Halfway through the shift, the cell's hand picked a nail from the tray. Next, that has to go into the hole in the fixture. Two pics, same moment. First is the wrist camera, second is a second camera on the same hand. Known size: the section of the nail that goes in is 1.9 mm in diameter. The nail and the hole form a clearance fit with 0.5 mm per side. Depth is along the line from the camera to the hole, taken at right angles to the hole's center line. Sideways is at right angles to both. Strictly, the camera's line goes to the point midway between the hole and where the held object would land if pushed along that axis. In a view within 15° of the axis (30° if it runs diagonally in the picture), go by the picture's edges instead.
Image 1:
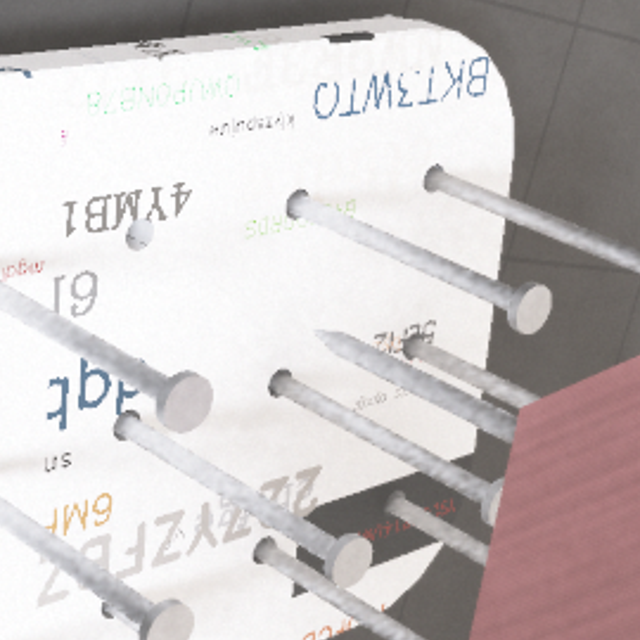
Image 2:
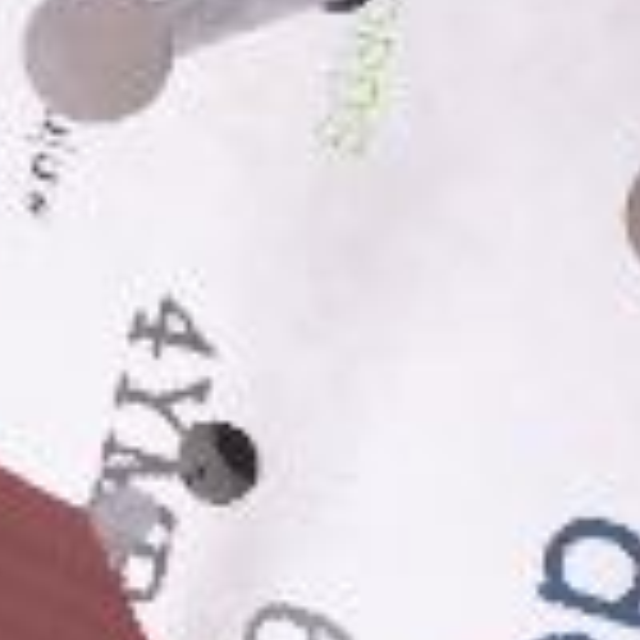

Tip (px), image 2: (152, 499)
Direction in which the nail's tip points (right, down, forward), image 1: [-0.70, -0.29, 0.65]
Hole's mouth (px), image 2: (217, 463)
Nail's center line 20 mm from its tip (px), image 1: (492, 419)
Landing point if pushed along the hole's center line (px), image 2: (305, 401)
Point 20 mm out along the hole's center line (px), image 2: (50, 569)
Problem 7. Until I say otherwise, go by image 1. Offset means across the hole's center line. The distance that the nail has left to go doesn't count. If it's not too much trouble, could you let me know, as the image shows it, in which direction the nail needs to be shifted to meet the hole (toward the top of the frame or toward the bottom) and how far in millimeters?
Toward the top of the frame, 0.6 mm
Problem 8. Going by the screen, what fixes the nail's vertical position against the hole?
Bring it higher
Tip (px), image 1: (314, 330)
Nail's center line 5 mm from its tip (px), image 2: (104, 529)
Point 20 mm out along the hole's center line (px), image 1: (294, 311)
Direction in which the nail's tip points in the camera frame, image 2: [0.45, -0.11, 0.88]
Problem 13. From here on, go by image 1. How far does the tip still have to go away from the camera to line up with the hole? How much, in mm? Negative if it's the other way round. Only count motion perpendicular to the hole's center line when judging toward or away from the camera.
-3.8
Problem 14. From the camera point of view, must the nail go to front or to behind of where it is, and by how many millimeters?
To front, 3.8 mm
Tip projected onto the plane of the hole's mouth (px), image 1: (166, 255)
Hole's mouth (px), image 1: (140, 234)
